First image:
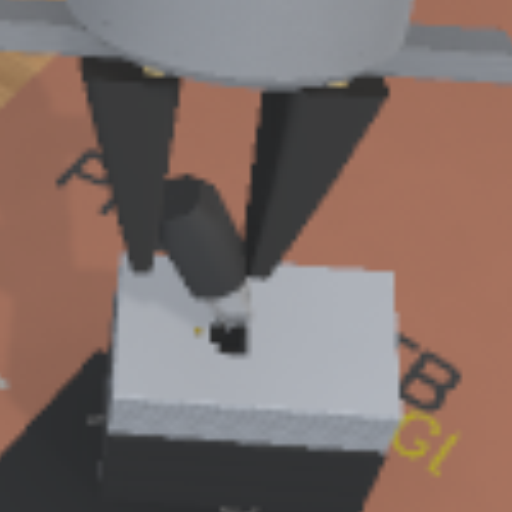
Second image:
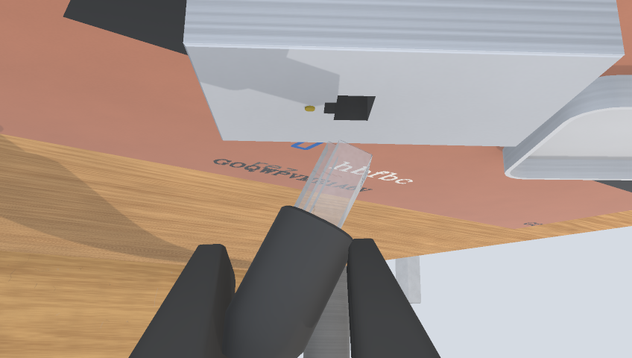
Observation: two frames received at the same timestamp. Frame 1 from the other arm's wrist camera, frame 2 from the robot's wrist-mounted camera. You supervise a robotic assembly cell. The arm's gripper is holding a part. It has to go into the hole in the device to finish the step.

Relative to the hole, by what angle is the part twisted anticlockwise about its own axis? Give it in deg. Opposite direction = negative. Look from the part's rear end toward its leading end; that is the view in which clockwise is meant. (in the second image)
3
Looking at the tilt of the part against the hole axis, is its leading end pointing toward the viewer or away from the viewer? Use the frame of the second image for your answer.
Away
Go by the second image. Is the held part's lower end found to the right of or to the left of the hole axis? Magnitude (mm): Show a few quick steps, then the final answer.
Leading end at [354, 157], hole at [353, 108]
Gap along the axis ≈ 10.2 mm
Pushed straight in, it lands at [354, 107]
Its miss has a component of 0.7 px to the right
Scale that way ≈ 5.15 px/mm
Offset = 0.7 / 5.15 = 0.1 mm
So: 0.1 mm right
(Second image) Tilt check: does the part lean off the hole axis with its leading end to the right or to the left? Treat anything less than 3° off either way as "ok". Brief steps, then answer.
Leading end at [354, 157]
30 mm back along its center line: [280, 302]
If it were straight, that would be at [356, 321]
The difference has a component of 75.1 px to the left
At about 5.73 px/mm, that's 75.1 / 5.73 = 13.1 mm
Its rear end leans asin(13.1 / 30) = 26° that way, so its leading end points to the right
So: Right
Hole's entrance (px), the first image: [232, 334]
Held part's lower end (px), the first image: [238, 306]
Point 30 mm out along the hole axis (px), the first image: [250, 257]
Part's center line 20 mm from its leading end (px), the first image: [211, 256]
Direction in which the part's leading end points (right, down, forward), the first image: [0.40, 0.47, 0.79]
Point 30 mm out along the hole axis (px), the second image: [354, 263]
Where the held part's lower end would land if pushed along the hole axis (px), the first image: [232, 331]
